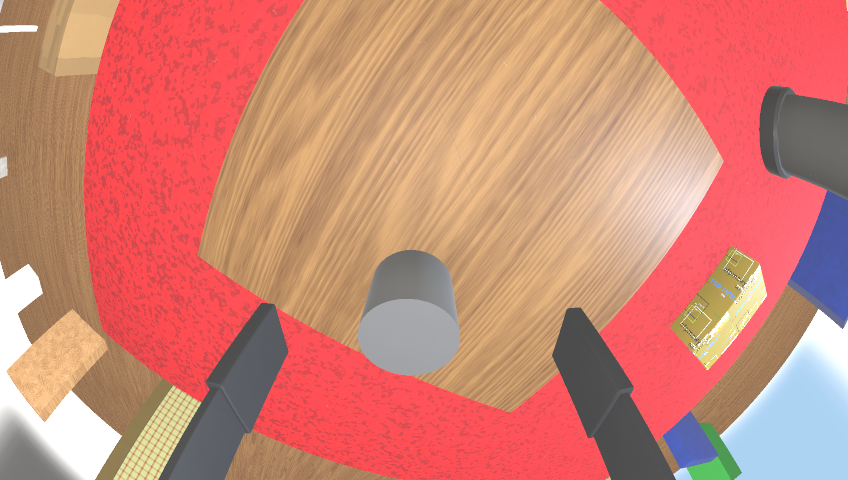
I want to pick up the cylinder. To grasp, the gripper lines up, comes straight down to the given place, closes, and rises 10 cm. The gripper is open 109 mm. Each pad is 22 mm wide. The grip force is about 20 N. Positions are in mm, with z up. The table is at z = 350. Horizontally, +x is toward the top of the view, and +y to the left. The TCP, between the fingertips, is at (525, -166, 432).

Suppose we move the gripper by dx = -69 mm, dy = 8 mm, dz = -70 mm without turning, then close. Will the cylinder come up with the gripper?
No.

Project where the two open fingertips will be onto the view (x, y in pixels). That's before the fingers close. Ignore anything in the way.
(333, 343) and (489, 346)
